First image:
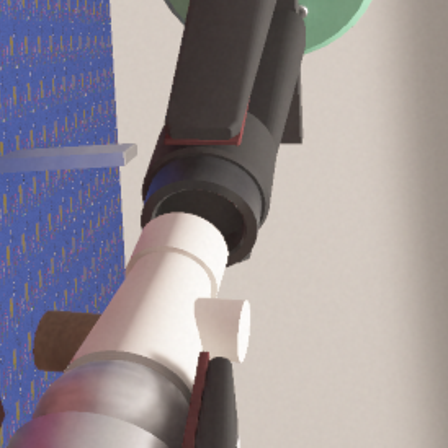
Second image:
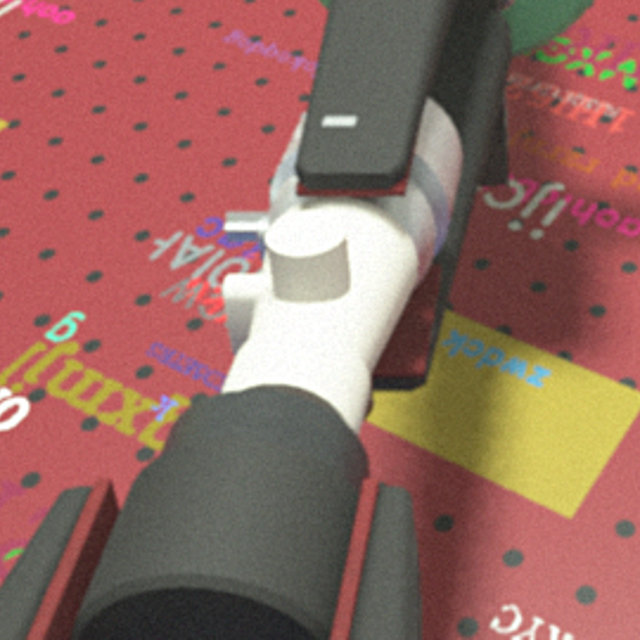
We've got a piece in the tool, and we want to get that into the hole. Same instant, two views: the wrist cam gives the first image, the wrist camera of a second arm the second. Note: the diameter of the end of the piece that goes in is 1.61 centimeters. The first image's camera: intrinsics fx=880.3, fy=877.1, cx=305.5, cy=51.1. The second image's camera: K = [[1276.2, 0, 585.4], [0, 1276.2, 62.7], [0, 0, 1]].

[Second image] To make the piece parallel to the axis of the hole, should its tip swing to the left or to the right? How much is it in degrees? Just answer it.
2° right
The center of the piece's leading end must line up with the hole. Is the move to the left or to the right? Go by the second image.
left
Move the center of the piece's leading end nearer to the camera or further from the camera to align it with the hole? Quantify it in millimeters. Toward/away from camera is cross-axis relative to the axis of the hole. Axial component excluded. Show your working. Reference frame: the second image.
The second image: tip at x=282, y=437, hole at x=267, y=464
The first image: tip at x=184, y=246, hole at x=199, y=226
Let g be the gap along the axis, d the offset away from the second image's camera, and s the offset to the right in the second image
s ≈ 0.7 mm
In the second image it looks 3.1 mm out along the axis: 0.76 g - 0.65 d = 3.1
In the first image it looks 3.8 mm out along the axis: 0.67 g + 0.42 d - 0.62 s = 3.8
Solving: g = 5.4 mm, d = 1.5 mm
So: 1.5 mm nearer
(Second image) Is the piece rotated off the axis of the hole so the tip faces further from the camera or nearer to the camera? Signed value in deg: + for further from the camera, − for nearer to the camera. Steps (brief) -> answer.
Tip at x=282, y=437
30 mm back along its center line: x=337, y=276
If it were straight, that would be at x=332, y=262
The difference has a component of 11.8 px further from the camera
At about 5.89 px/mm, that's 11.8 / 5.89 = 2.0 mm
Its rear end leans asin(2.0 / 30) = 4° that way, so its tip points nearer to the camera
So: -4
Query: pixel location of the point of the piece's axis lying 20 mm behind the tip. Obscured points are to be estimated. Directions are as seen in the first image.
x=153, y=330
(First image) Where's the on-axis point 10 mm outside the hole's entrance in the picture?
x=189, y=264
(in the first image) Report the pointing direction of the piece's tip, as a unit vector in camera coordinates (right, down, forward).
[0.13, -0.48, 0.87]
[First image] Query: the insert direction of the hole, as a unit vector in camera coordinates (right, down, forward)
[0.05, -0.49, 0.87]
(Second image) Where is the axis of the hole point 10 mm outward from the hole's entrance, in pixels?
x=288, y=395
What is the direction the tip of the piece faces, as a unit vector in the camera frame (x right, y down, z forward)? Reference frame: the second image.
[-0.03, 0.44, -0.90]
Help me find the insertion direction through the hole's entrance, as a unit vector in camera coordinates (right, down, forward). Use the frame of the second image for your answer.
[-0.01, 0.50, -0.86]
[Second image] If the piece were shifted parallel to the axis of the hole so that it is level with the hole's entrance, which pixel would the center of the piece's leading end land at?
x=271, y=475
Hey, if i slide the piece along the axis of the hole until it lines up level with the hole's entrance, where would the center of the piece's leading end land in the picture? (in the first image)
x=189, y=226
